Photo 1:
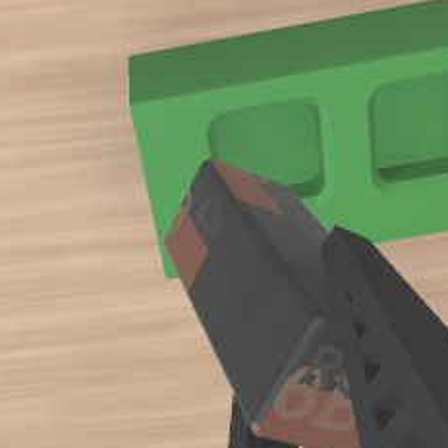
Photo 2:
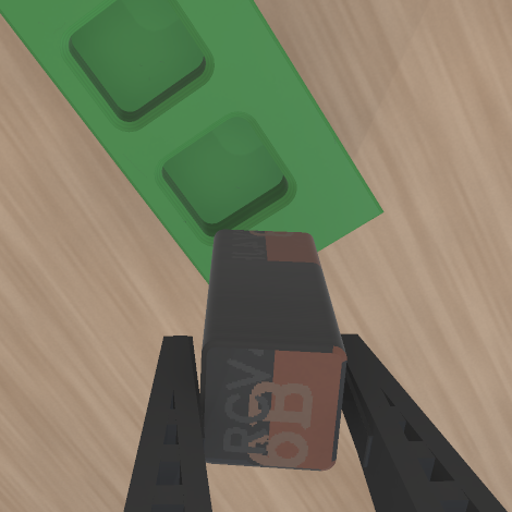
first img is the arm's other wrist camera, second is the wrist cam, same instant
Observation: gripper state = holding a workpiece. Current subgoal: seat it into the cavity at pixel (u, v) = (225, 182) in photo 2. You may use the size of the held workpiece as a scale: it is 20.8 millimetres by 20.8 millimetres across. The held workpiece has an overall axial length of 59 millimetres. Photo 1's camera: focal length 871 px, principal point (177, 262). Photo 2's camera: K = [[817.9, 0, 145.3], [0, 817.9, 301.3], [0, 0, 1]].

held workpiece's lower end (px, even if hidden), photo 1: (227, 217)
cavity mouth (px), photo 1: (272, 160)
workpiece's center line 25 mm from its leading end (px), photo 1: (267, 278)
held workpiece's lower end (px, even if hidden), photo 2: (261, 276)
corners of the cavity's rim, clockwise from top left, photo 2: (156, 170), (241, 113), (294, 192), (211, 245)
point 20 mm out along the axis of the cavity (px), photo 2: (234, 216)
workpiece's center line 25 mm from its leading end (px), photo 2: (264, 321)
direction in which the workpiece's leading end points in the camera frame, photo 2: [0.11, -0.36, 0.93]
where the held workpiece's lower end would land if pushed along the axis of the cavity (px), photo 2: (247, 226)
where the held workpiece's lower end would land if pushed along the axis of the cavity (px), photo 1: (215, 162)

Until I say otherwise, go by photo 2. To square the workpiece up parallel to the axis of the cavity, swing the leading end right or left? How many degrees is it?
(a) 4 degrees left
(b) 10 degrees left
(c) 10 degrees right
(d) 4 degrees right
a

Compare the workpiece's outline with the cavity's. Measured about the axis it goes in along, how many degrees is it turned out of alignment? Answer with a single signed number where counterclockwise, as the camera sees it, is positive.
-36 degrees

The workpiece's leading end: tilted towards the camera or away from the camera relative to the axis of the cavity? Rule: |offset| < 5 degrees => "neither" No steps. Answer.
away

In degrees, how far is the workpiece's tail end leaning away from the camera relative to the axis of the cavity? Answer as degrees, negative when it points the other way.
-10

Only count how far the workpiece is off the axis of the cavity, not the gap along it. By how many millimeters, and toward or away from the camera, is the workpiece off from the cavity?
13 mm away from the camera.

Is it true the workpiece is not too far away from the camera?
No
